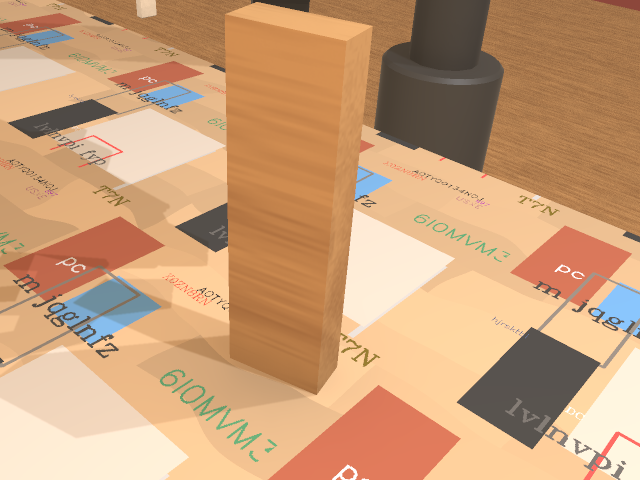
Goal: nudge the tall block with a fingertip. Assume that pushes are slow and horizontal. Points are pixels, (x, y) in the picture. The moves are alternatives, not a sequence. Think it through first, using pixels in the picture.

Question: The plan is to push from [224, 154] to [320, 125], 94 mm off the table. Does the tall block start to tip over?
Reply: Center of mass: [289, 218]
The push is 94 mm up, and the edge of the base is 10 mm past the center of mass.
Tipping takes table friction over about 0.1, and most tables have more.
Answer: Yes.

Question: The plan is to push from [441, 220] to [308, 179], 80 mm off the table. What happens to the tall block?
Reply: Center of mass: [289, 218]
The push is 80 mm up, and the edge of the base is 19 mm past the center of mass.
Tipping takes table friction over about 0.2, and most tables have more.
Answer: It starts to tip over.
